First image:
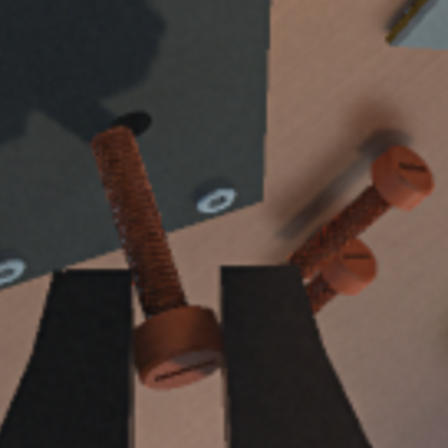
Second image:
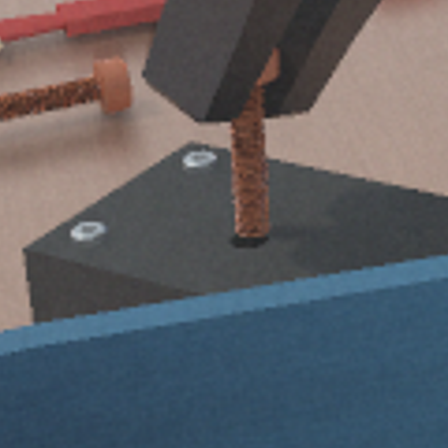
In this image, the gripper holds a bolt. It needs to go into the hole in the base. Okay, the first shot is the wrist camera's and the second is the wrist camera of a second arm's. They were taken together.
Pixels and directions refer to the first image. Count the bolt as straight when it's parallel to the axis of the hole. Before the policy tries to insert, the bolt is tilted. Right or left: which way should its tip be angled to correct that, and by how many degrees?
Left, 3 degrees

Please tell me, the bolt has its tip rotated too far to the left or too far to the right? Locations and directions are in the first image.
Too far to the right.
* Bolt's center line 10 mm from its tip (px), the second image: (248, 149)
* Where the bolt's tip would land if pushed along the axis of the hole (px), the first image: (110, 136)
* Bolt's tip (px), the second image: (253, 230)
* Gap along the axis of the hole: 0.3 mm

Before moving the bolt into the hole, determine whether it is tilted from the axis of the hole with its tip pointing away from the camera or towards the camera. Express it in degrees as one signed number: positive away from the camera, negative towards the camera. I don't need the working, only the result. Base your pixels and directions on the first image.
0

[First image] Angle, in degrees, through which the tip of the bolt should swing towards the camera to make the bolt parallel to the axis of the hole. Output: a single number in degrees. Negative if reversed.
0
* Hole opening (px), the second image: (249, 240)
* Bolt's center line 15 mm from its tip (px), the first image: (158, 287)
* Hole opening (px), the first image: (128, 126)
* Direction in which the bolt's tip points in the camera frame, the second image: [0.08, 0.90, 0.44]
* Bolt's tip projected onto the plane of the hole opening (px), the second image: (253, 232)
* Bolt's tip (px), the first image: (111, 138)
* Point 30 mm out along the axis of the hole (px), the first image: (251, 433)
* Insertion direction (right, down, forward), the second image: [0.10, 0.87, 0.48]
